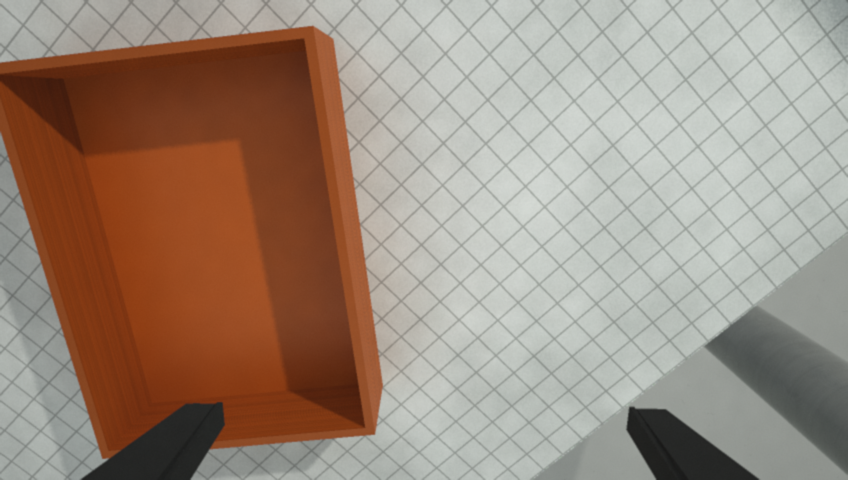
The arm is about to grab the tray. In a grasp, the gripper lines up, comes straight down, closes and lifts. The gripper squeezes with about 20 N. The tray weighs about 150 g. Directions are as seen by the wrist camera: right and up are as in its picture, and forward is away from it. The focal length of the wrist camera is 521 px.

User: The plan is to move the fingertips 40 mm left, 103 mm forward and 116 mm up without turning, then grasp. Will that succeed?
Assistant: No
